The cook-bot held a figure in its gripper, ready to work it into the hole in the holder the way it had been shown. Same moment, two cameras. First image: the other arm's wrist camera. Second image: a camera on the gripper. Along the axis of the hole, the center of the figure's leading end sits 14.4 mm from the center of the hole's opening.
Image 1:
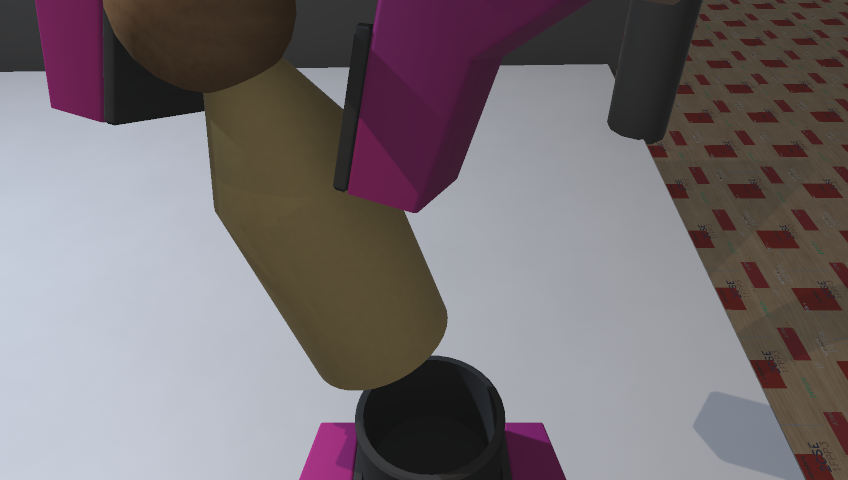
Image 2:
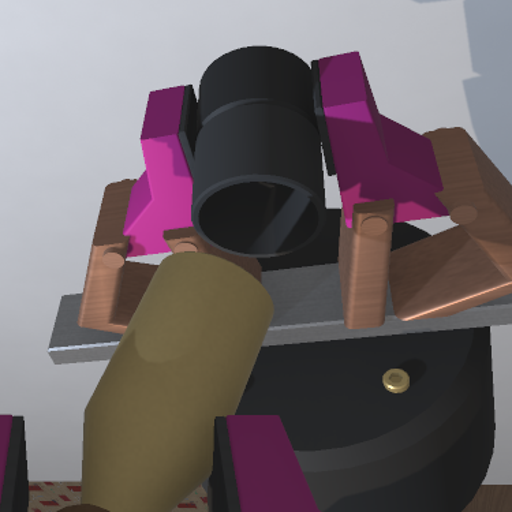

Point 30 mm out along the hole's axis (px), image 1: (425, 258)

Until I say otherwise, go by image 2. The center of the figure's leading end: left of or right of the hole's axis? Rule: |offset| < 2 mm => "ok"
Left

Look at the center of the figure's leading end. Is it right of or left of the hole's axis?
Left
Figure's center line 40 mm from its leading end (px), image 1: (233, 56)
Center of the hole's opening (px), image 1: (429, 412)
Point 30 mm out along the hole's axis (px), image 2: (258, 385)
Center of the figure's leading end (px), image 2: (215, 289)
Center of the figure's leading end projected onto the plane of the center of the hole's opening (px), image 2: (218, 217)
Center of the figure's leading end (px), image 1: (382, 336)
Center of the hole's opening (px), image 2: (257, 220)
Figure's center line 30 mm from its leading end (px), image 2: (137, 463)
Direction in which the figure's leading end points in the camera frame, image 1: [0.33, 0.79, 0.52]

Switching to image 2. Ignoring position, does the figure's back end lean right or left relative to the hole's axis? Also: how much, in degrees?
Left, 19°

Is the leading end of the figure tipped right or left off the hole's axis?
Right
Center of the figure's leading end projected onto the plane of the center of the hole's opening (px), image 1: (388, 401)

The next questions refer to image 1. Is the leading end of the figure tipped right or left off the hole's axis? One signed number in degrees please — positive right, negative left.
+18

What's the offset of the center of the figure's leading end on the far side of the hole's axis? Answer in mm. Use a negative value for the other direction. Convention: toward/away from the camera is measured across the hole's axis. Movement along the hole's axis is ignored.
+2.5

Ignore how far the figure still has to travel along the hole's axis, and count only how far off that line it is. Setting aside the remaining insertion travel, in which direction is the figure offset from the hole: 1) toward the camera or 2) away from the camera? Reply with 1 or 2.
2
